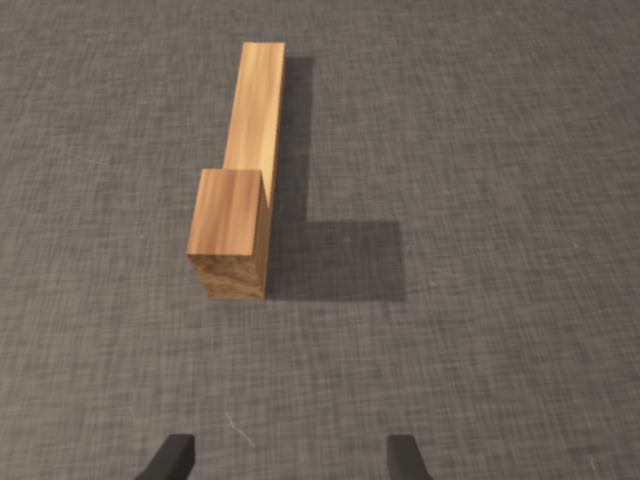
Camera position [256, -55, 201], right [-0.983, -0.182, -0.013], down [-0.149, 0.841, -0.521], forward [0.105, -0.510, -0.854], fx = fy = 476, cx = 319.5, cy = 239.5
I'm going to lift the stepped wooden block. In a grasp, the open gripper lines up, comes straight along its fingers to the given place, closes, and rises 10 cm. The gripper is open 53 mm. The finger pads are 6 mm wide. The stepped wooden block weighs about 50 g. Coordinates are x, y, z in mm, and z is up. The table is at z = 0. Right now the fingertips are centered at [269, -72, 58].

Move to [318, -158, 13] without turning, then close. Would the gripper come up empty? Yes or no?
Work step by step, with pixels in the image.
Open fingertips: [175, 244] and [290, 244]
Their height above the table: 13 mm
Way in: clear.
The fingers overlap it by 36 mm from their tips.
Width at the pads: 25 mm
Once gripped, the pads press on it head-on.
Weight: about 50 g
Center of mass: [245, 177]
The pads can hold that.
Answer: No

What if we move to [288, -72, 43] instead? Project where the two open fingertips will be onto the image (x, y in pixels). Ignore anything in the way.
[149, 444] and [320, 445]

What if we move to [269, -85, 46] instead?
[217, 409] and [387, 409]
